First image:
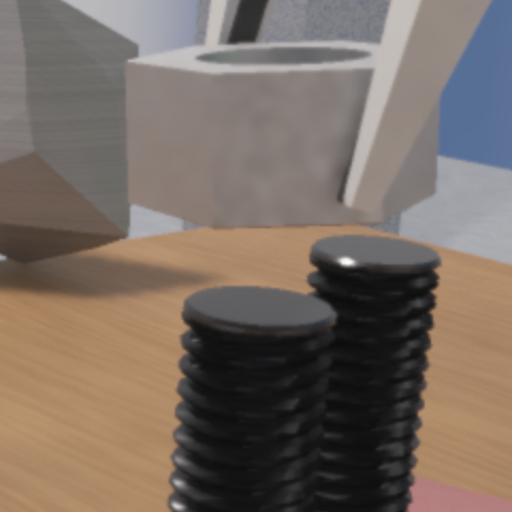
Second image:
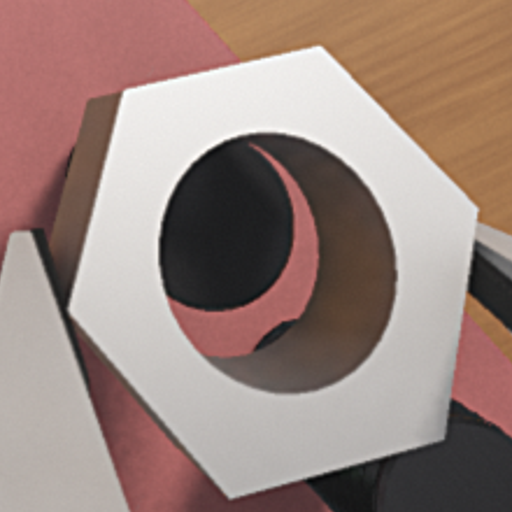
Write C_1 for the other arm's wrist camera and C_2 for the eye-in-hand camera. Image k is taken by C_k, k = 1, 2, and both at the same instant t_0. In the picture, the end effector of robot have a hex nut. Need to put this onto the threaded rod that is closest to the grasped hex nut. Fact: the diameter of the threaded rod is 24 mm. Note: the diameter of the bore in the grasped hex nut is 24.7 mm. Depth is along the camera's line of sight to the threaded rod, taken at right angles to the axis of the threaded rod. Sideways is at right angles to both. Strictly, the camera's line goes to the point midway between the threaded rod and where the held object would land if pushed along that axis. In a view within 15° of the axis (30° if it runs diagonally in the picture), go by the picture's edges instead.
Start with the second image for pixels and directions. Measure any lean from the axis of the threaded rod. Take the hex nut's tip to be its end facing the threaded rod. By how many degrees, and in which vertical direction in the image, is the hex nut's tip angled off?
5° down

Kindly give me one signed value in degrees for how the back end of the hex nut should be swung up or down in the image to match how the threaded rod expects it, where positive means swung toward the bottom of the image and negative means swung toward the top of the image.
+5°

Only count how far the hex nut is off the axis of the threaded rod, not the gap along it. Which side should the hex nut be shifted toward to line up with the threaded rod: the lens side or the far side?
the far side

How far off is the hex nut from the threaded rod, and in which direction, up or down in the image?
2.1 mm down

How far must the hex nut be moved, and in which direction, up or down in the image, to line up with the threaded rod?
2.1 mm up

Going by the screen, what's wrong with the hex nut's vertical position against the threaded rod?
It's low
